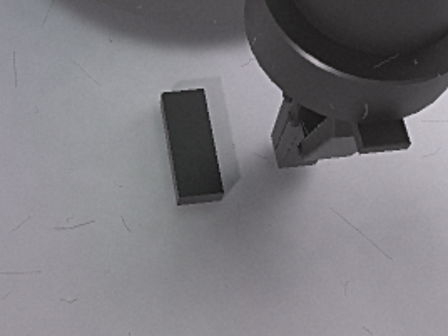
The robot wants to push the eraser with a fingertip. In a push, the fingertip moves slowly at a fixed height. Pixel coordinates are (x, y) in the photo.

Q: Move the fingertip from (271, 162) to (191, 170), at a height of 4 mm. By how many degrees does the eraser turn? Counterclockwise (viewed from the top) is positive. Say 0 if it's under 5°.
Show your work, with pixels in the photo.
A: In the photo, it goes mostly left.
The center of mass is at (190, 145).
The push's line passes below the center of mass.
Pushing left, below the center of mass, turns it clockwise.
Answer: -33
